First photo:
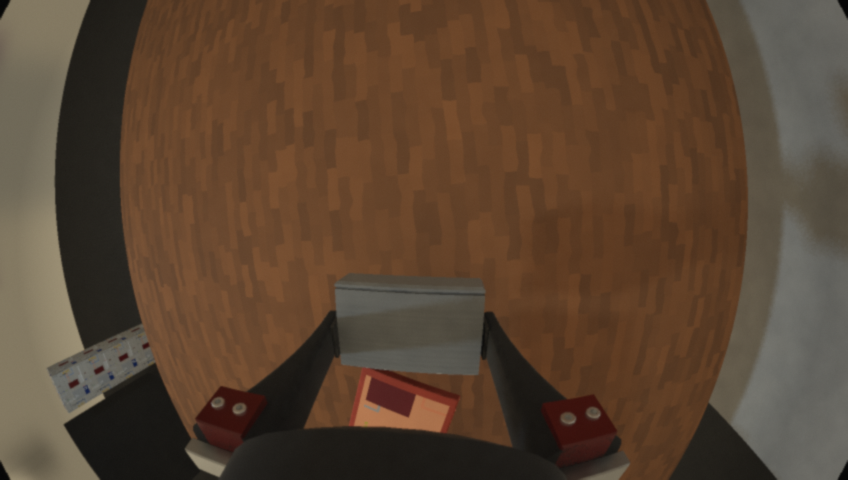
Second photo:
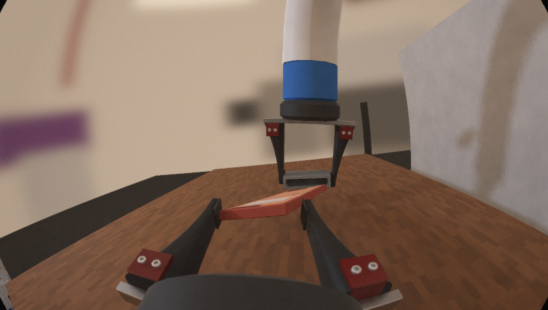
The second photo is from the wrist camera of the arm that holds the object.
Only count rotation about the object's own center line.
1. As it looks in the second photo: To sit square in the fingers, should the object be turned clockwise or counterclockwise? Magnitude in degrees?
12 degrees clockwise
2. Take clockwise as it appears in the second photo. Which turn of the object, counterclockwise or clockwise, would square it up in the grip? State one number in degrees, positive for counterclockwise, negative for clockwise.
-12
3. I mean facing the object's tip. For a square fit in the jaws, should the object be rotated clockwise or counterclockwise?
counterclockwise
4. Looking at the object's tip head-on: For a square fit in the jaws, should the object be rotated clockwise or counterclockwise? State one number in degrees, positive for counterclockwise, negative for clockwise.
12
